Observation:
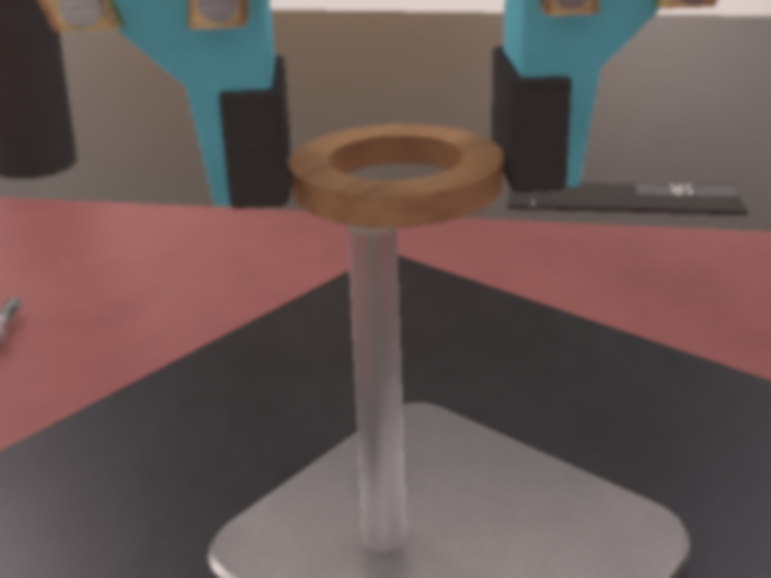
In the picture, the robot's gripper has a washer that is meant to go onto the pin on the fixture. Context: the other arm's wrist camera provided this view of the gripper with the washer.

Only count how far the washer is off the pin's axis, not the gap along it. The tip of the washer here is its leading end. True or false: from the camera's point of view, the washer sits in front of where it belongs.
True

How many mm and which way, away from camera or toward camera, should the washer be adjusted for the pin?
1.4 mm away from the camera.

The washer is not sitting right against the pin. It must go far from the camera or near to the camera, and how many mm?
Far from the camera, by 1.4 mm.

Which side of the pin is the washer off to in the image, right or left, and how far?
Right, 3.7 mm

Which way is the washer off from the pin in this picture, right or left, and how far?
Right, 3.7 mm
